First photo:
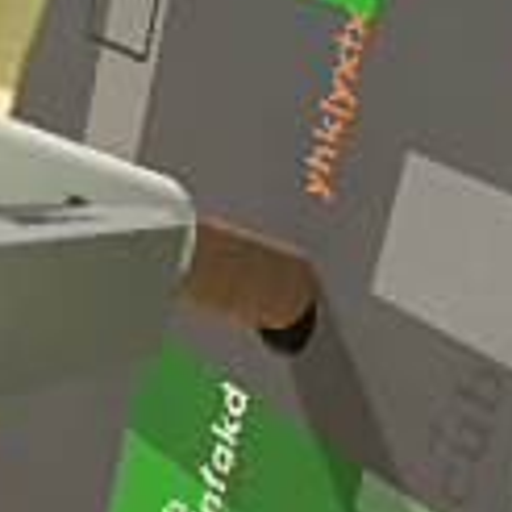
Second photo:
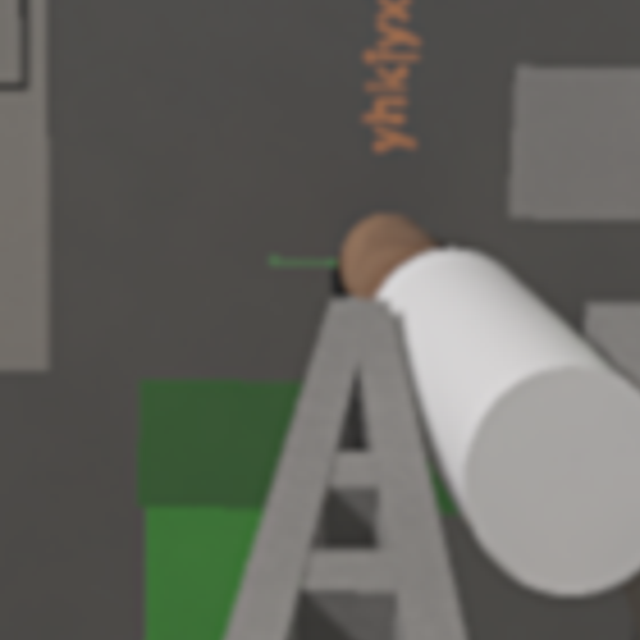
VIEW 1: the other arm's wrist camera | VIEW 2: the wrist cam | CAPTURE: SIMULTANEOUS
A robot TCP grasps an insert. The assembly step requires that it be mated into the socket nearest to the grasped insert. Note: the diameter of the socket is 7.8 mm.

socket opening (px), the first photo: (284, 312)
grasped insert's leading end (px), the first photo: (281, 288)
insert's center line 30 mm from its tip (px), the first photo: (33, 208)
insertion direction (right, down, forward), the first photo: [0.84, -0.06, 0.54]
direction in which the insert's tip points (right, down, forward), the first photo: [0.71, 0.16, 0.69]
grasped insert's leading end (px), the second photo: (387, 262)
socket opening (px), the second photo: (383, 282)
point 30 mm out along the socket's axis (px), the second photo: (444, 572)
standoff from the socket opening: 1.1 mm
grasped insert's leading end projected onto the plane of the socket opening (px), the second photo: (386, 254)
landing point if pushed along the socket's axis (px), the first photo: (291, 287)

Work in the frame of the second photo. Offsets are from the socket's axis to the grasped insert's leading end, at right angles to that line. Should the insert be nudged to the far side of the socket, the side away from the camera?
Yes

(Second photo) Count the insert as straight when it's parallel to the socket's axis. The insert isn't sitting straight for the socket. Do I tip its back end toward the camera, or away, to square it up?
Away

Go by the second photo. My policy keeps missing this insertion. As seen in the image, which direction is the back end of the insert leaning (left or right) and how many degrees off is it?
Right, 9 degrees

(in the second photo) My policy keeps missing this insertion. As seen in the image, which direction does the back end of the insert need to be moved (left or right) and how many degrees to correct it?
Left, 9 degrees

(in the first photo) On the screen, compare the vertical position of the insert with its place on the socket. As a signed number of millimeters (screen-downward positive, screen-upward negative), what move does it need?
+2.1 mm

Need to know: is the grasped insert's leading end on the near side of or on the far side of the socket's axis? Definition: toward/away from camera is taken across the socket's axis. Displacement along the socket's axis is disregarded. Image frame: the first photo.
near side

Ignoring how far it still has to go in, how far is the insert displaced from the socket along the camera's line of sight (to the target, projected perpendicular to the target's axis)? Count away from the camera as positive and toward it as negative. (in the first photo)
-1.0 mm
